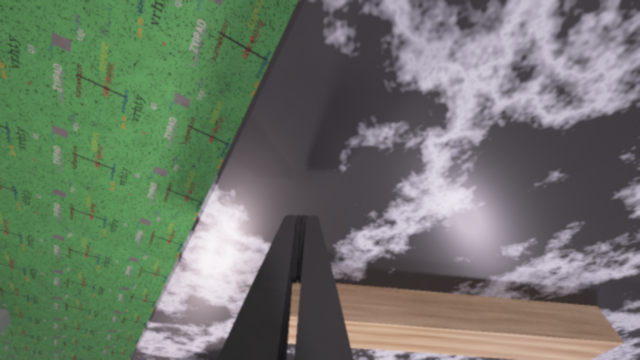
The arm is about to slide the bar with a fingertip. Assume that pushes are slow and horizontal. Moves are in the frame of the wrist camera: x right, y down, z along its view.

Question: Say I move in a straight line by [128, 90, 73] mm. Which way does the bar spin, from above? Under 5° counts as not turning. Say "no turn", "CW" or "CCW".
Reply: CW

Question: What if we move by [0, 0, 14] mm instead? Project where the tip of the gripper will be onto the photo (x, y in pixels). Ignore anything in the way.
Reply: [303, 214]
